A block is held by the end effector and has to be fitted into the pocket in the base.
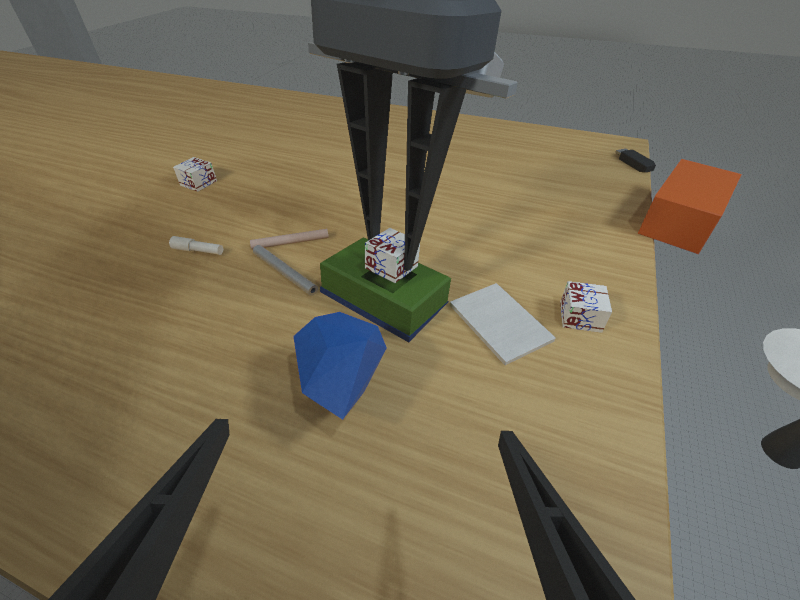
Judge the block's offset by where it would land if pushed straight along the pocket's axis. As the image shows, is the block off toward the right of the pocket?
Yes
